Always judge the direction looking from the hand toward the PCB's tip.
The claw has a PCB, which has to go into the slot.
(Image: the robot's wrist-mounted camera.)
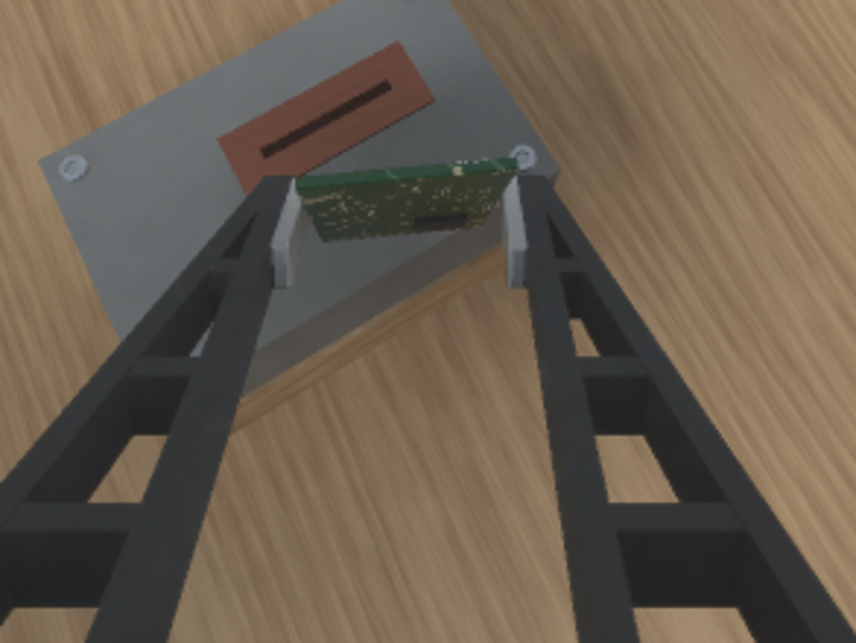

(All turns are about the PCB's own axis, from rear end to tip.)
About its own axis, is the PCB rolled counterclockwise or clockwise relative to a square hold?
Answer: Counterclockwise
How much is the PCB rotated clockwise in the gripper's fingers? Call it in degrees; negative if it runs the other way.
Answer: -6
